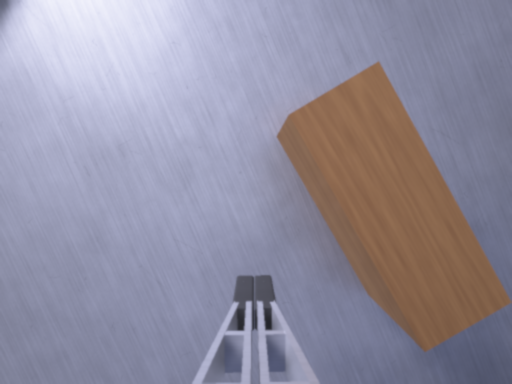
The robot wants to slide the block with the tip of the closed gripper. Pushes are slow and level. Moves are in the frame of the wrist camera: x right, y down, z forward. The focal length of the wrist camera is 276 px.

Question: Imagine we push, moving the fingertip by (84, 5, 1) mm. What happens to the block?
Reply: It slides, and turns counterclockwise by about 20° (seen from above).

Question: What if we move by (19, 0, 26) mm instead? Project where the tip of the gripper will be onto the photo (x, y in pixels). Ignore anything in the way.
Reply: (288, 268)

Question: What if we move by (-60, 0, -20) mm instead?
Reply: (99, 301)
